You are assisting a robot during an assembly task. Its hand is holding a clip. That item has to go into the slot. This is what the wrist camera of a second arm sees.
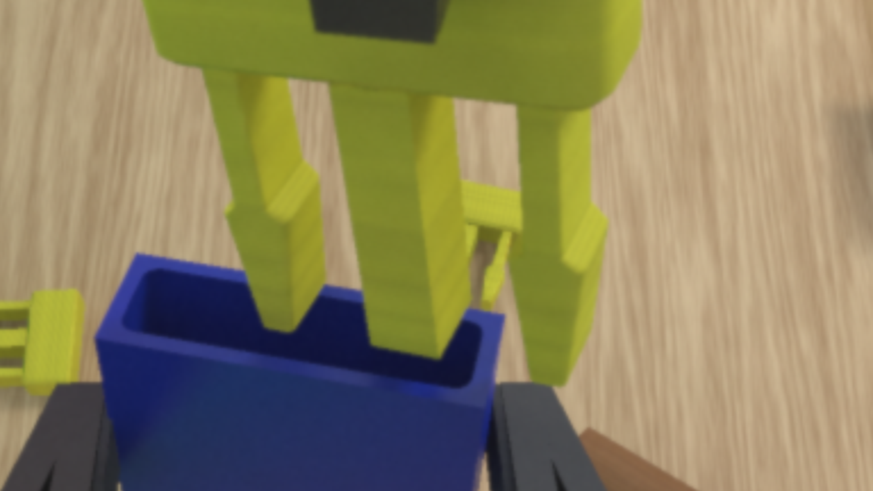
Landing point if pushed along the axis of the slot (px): [420, 346]
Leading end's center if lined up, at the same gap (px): [301, 305]

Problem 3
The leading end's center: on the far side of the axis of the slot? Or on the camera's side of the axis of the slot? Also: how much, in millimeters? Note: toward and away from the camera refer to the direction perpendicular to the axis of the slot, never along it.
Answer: Camera's side, 2.0 mm
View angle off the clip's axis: 48°

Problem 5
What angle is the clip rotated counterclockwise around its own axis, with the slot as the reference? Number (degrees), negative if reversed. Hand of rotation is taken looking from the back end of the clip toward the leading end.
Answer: -11
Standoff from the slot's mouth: 2.4 mm
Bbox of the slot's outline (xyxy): [116, 266, 485, 391]

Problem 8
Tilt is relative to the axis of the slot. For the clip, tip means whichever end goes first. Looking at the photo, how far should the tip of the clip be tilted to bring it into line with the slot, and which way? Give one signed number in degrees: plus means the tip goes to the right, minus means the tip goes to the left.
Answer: -9°

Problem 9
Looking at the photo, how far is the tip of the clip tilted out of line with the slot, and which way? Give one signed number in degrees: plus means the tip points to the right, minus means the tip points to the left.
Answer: 9°
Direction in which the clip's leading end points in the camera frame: [0.16, 0.67, 0.72]
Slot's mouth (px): [301, 326]
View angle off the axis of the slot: 46°
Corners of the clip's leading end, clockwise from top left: [298, 272], [593, 326], [564, 388], [261, 326]
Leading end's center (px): [422, 326]

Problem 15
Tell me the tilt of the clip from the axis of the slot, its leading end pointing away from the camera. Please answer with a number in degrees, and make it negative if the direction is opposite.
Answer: -2

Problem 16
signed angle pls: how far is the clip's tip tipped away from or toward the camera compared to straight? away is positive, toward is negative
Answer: -2°
